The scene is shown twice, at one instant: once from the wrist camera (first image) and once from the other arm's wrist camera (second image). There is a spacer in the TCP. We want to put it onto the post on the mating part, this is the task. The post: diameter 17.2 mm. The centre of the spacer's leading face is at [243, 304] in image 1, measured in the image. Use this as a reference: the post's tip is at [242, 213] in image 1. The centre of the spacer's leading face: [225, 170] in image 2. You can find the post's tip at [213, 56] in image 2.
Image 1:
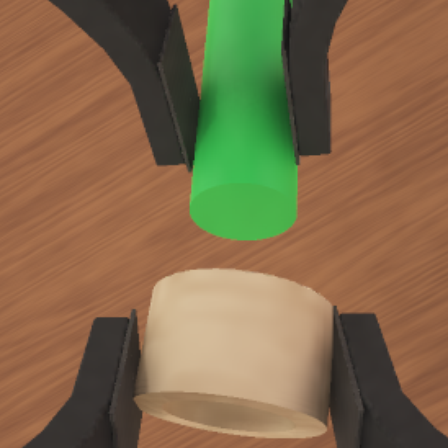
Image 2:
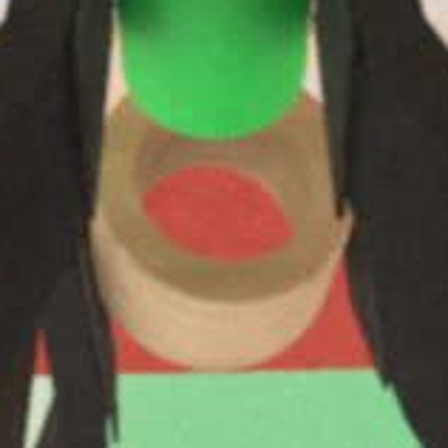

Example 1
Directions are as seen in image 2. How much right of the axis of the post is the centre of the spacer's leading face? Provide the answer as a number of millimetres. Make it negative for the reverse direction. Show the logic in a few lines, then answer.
Leading end at [225, 170], post at [213, 56]
Gap along the axis ≈ 16.6 mm
Pushed straight on, it lands at [225, 70]
Its miss has a component of 11.3 px right
Scale that way ≈ 10.93 px/mm
Offset = 11.3 / 10.93 = 1.0 mm
Final answer: +1.0
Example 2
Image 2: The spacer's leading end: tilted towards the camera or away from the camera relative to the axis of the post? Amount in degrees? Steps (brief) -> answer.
Leading end at [225, 170]
10 mm back along its center line: [216, 216]
If it were straight, that would be at [224, 223]
The difference has a component of 6.1 px away from the camera
At about 8.75 px/mm, that's 6.1 / 8.75 = 0.7 mm
Its back end leans asin(0.7 / 10) = 4° that way, so its leading end points towards the camera
Final answer: 4° towards
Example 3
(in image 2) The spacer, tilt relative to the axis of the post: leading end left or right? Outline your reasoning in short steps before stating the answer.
Leading end at [225, 170]
10 mm back along its center line: [216, 216]
If it were straight, that would be at [224, 223]
The difference has a component of 8.8 px left
At about 9.47 px/mm, that's 8.8 / 9.47 = 0.9 mm
Its back end leans asin(0.9 / 10) = 5° that way, so its leading end points right
Final answer: right
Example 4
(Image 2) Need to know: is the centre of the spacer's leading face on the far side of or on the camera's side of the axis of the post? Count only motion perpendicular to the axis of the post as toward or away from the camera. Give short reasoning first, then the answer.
Image 2: leading end at [225, 170], post at [213, 56]
Image 1: leading end at [243, 304], post at [242, 213]
Let g be the gap along the axis, d the offset away from image 2's camera, and s the offset to the right in image 2
s ≈ 1.0 mm
In image 2 it looks 11.1 mm out along the axis: 0.6 g - 0.8 d + 0.01 s = 11.1
In image 1 it looks 13.2 mm out along the axis: 0.85 g + 0.52 d - 0.1 s = 13.2
Solving: g = 16.5 mm, d = -1.5 mm
Final answer: camera's side
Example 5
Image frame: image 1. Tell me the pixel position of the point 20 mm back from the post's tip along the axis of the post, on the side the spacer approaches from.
[236, 330]
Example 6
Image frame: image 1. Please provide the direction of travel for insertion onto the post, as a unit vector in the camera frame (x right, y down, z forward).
[0.07, -0.86, 0.50]
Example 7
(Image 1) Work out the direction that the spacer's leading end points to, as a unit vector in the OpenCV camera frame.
[0.15, -0.90, 0.42]
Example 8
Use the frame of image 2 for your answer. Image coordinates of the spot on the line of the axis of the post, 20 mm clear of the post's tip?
[214, 175]
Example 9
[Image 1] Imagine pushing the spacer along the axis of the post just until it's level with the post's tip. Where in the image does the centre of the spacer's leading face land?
[247, 208]
